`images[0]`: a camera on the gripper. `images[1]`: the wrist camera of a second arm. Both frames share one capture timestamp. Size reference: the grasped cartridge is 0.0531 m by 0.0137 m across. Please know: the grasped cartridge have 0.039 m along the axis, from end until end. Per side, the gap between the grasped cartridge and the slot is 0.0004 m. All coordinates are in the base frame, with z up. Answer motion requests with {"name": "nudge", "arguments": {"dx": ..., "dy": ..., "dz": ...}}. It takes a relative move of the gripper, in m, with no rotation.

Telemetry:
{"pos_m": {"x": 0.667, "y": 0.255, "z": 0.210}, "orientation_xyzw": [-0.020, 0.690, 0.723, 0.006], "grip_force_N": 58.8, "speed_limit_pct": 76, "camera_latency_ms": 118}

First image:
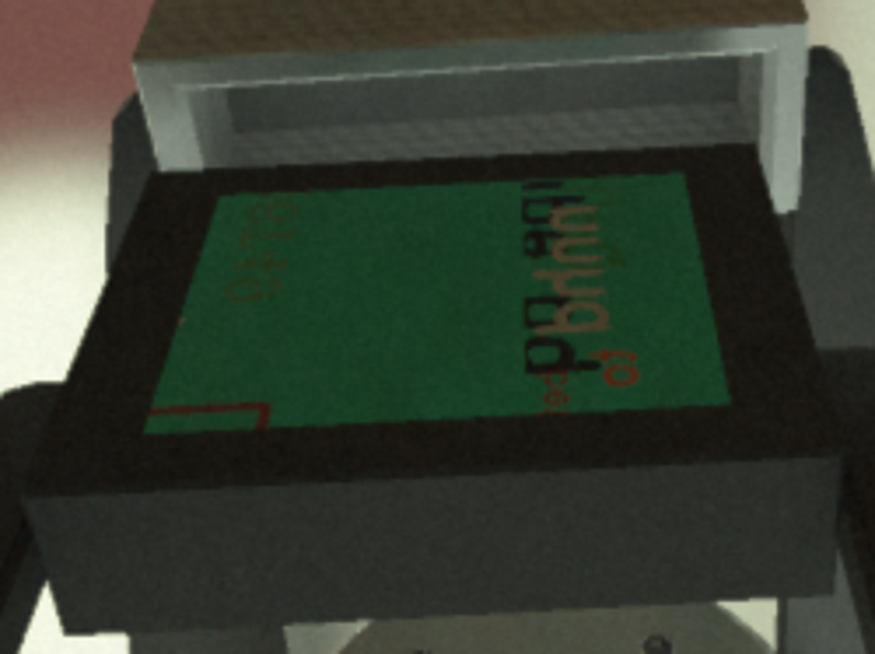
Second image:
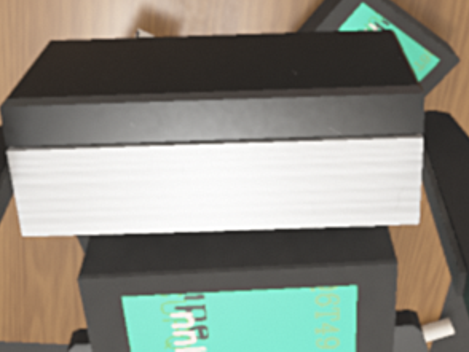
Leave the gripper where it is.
{"name": "nudge", "arguments": {"dx": 0.000, "dy": 0.000, "dz": 0.000}}
